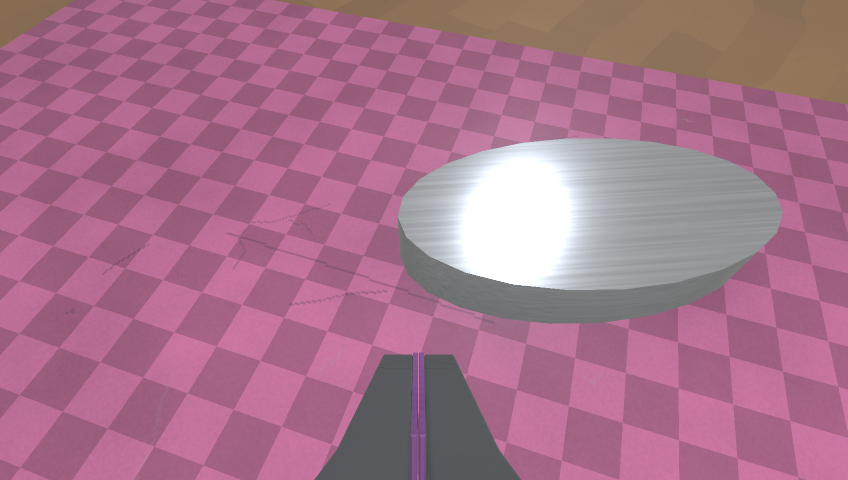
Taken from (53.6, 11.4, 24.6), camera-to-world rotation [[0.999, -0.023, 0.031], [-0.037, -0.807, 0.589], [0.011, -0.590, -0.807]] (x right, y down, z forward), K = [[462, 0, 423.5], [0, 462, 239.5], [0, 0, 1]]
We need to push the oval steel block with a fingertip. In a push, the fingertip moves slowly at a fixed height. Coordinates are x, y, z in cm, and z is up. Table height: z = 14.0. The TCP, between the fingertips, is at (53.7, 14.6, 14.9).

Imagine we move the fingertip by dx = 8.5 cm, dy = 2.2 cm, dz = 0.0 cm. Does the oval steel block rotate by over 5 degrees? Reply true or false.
false

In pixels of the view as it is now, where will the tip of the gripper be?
(762, 289)

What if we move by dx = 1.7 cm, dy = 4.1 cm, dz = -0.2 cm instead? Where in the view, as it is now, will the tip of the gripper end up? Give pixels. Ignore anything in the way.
(476, 235)
